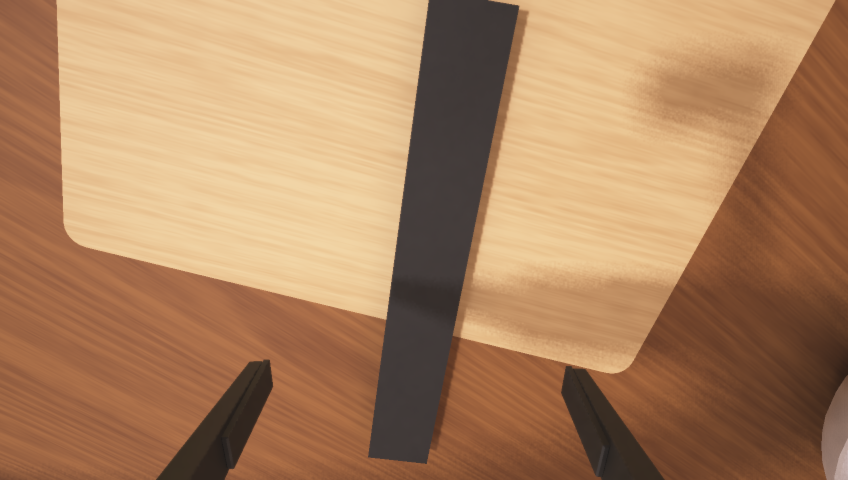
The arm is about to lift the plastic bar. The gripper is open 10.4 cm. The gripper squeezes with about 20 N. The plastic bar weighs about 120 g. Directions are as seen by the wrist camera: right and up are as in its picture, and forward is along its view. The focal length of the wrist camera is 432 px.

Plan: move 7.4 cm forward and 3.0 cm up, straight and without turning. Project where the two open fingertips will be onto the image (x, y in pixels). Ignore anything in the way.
(321, 273) and (518, 278)

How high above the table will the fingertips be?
1.6 cm

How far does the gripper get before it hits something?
All the way
